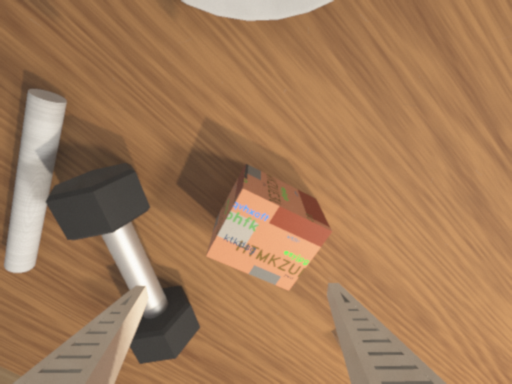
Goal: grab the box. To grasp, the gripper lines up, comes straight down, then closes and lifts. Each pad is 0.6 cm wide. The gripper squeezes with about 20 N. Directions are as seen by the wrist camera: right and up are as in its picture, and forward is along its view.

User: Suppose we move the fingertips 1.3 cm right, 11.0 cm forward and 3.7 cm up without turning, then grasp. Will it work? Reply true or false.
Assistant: false
